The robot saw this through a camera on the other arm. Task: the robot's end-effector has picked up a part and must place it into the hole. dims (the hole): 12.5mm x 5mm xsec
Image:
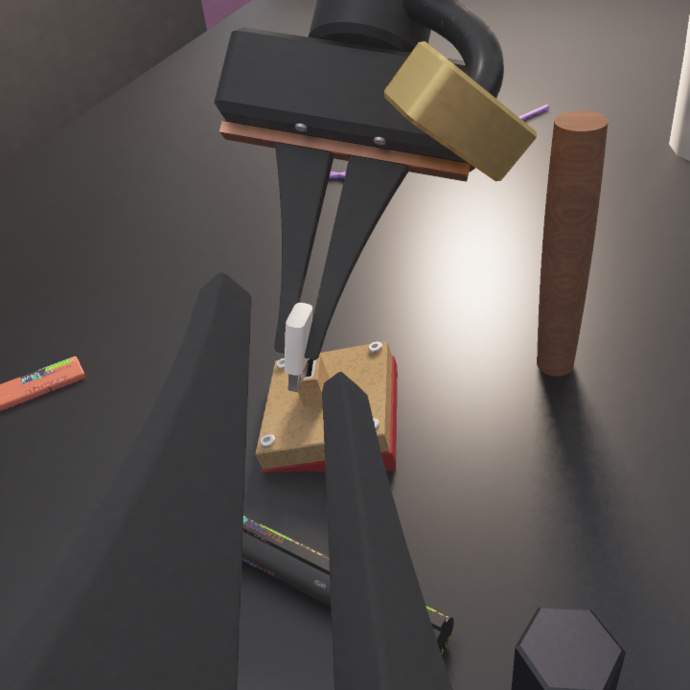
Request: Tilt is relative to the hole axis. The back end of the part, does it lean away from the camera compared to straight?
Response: No
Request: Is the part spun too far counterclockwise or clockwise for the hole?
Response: Clockwise
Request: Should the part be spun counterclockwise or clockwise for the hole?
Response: Counterclockwise
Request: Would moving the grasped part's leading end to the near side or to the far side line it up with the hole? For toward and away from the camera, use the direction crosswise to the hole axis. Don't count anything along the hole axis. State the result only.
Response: far side
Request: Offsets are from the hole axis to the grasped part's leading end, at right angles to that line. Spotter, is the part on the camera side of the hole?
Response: Yes
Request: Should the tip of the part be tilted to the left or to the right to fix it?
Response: The tip should be tilted to the right.
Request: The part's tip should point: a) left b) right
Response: b
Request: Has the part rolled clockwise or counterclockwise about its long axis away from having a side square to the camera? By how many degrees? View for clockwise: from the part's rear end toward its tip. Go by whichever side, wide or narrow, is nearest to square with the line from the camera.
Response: clockwise, 16 degrees
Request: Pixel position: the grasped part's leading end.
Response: (296, 383)
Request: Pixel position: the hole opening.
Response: (307, 368)
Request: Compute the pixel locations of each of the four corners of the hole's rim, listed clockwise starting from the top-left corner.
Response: (303, 360), (314, 358), (311, 376), (300, 378)
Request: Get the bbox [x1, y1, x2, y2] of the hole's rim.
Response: [300, 358, 314, 378]
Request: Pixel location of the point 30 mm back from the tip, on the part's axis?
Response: (298, 330)
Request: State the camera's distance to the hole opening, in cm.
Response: 34.8 cm
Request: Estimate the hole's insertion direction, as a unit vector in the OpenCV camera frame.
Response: [0.27, 0.77, 0.59]
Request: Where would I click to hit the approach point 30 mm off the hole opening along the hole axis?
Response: (286, 316)
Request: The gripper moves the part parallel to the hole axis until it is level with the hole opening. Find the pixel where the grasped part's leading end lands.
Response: (298, 386)
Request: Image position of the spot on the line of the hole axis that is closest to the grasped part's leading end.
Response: (305, 364)
